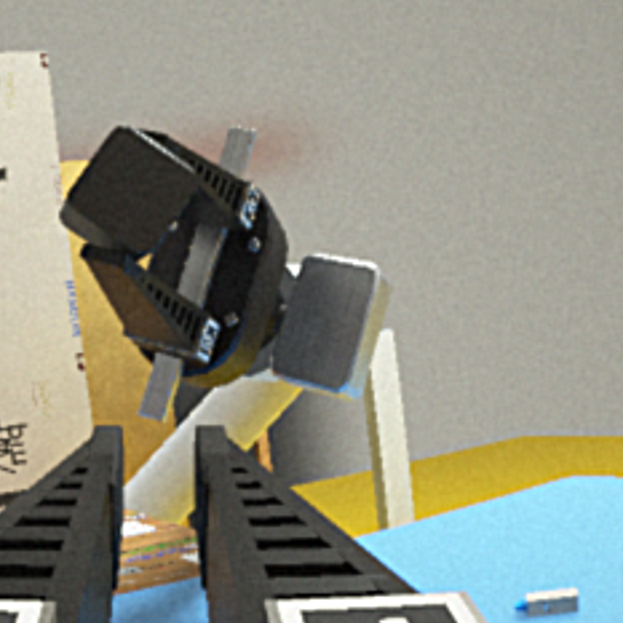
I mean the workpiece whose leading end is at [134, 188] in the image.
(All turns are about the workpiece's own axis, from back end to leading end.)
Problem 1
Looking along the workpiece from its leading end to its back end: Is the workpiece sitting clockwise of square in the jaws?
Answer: Yes

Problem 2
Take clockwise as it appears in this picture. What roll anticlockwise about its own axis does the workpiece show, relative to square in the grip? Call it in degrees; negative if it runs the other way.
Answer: -16
